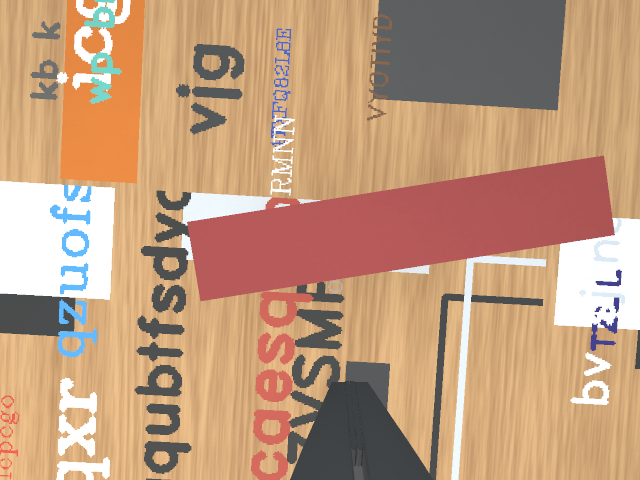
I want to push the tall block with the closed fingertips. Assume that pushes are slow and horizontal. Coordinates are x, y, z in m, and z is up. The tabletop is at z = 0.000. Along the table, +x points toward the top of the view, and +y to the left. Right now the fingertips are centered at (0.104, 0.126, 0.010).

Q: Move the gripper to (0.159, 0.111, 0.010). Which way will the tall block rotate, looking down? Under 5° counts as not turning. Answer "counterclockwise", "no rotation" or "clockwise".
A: counterclockwise

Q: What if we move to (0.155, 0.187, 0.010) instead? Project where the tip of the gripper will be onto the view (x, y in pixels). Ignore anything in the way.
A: (155, 225)

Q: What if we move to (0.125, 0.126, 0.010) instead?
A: (349, 320)

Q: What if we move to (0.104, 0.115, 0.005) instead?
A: (382, 381)
